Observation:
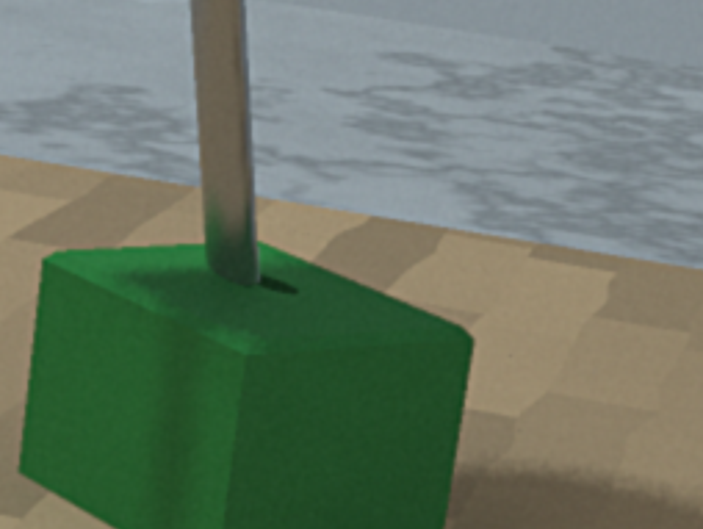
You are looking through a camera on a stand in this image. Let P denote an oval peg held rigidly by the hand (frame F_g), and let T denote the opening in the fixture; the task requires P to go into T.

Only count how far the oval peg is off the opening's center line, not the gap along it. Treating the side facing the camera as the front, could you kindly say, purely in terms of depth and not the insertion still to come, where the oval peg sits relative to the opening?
In front of it
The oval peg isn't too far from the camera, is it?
No, it isn't.
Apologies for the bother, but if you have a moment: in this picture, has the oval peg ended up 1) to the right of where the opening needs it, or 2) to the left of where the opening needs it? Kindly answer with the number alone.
2
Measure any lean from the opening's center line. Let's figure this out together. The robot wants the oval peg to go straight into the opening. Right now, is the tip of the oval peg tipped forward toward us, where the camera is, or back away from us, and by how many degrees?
Back away from us, 15 degrees.
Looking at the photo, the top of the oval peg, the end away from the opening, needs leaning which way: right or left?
right
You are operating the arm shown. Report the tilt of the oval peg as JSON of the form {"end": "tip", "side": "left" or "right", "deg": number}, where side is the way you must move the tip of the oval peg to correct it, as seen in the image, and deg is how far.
{"end": "tip", "side": "left", "deg": 9}
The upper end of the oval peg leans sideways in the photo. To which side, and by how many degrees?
Left, 9°
